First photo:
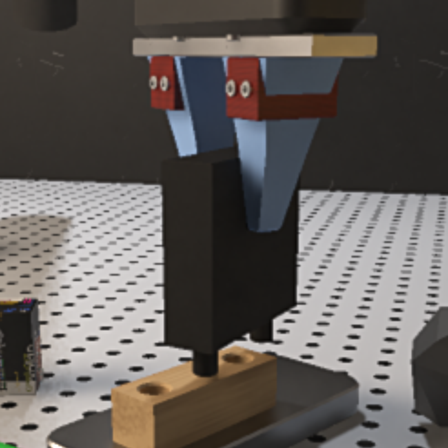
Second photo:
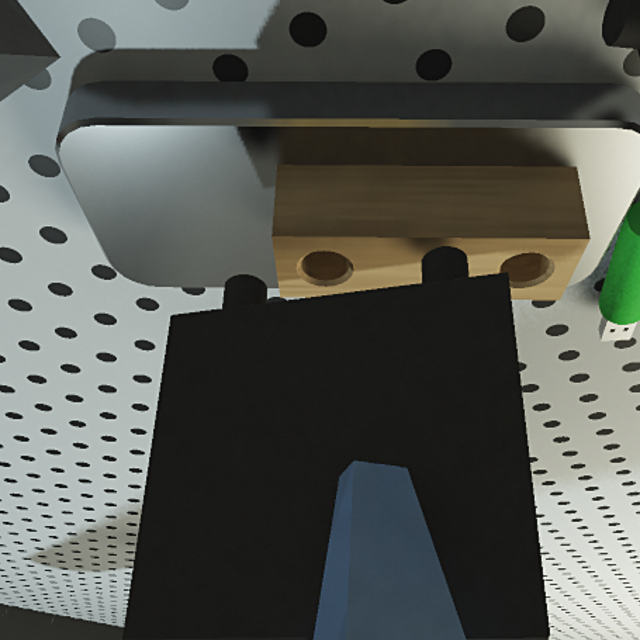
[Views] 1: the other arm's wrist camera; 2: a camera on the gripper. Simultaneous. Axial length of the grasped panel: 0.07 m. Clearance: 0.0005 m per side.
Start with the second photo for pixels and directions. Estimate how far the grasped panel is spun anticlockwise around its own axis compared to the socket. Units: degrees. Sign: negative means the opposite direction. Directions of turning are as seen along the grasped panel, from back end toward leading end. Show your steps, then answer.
Across its leading end, its midline runs from (227, 288) to (466, 255)
Matched to the socket, that would run from (219, 271) to (465, 273)
So it's rolled about 13° anticlockwise
=> 13

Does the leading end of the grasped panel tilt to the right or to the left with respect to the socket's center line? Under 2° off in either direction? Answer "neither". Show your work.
Leading end at (341, 272)
30 mm back along its center line: (339, 410)
If it were straight, that would be at (339, 410)
The difference has a component of 0.0 px to the left
At about 5.65 px/mm, that's 0.0 / 5.65 = 0.0 mm
Its back end leans asin(0.0 / 30) = 0° that way
=> neither

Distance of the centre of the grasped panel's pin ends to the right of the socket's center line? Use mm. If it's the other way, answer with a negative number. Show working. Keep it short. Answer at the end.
Leading end at (341, 272), socket at (424, 270)
Gap along the axis ≈ 2.1 mm
Pushed straight in, it lands at (342, 264)
Its miss has a component of 82.4 px to the left
Scale that way ≈ 5.06 px/mm
Offset = 82.4 / 5.06 = 16.3 mm
=> -16.3

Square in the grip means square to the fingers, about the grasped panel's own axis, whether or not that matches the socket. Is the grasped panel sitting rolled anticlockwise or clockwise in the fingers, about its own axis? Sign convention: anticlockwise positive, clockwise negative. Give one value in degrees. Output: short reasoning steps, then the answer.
Across its leading end, its midline runs from (227, 288) to (466, 255)
Square in the fingers, that would run from (219, 247) to (454, 295)
So it's rolled about 30° anticlockwise
=> 30

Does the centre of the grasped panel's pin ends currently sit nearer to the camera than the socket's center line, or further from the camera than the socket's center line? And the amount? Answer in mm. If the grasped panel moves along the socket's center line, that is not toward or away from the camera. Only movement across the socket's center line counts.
2.8 mm nearer
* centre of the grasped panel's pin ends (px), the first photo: (234, 355)
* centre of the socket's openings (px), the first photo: (197, 372)
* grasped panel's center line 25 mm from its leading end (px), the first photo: (235, 285)
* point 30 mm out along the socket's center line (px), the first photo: (197, 285)
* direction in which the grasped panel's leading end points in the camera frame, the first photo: [0.00, 0.96, 0.29]
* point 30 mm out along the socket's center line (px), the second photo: (431, 405)
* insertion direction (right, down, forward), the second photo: [0.02, -0.90, 0.44]
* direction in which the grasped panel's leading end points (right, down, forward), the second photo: [0.02, -0.90, 0.44]
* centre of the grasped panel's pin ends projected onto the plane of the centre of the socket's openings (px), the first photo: (234, 361)

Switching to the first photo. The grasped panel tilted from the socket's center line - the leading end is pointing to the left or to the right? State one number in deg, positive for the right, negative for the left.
0
